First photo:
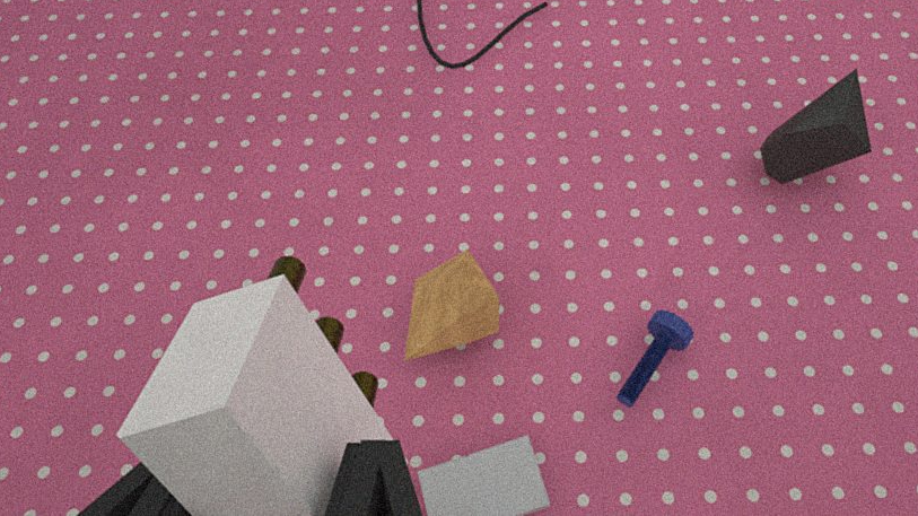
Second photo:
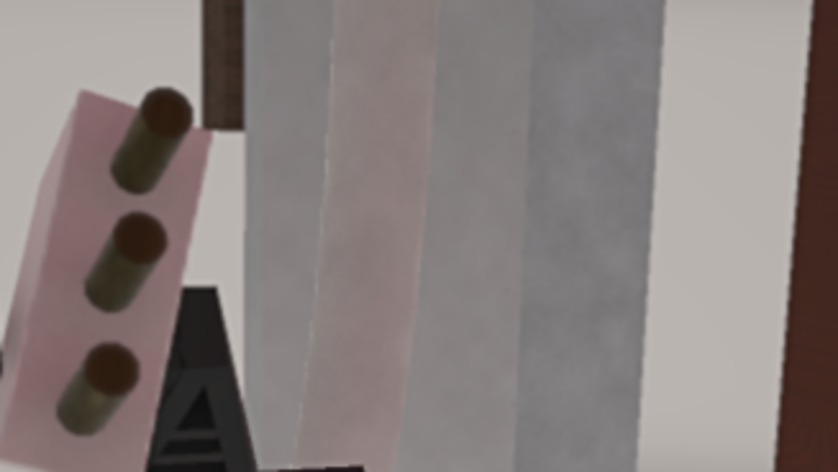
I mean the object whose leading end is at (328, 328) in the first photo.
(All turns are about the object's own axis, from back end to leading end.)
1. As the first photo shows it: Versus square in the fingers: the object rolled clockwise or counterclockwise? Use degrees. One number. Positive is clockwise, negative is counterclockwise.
-18.5
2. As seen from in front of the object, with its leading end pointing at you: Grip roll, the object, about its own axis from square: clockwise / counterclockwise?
clockwise
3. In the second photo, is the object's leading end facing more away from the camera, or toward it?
toward
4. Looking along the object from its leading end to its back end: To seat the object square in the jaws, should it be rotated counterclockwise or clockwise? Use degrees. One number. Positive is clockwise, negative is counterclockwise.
-18.5
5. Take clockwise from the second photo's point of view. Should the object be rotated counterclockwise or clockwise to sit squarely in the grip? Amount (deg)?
counterclockwise, 18.5 degrees
